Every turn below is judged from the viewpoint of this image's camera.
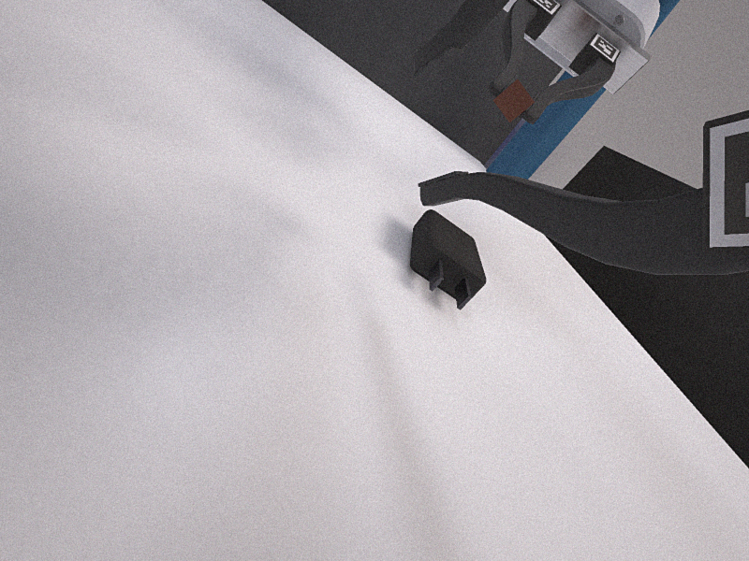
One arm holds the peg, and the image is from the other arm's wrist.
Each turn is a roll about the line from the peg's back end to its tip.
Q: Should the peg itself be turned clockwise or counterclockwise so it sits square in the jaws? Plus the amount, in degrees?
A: 14° counterclockwise
